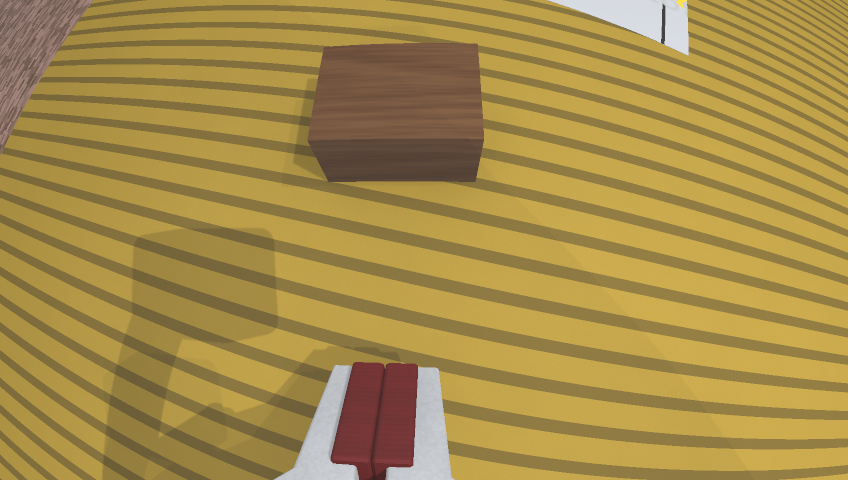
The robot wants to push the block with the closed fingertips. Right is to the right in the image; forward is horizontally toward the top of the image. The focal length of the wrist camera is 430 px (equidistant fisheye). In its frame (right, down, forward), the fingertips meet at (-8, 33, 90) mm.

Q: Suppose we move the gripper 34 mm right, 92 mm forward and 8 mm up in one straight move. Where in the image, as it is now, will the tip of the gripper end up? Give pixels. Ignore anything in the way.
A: (515, 36)

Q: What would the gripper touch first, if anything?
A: The block

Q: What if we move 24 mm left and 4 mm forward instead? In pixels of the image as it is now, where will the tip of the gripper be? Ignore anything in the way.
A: (283, 367)
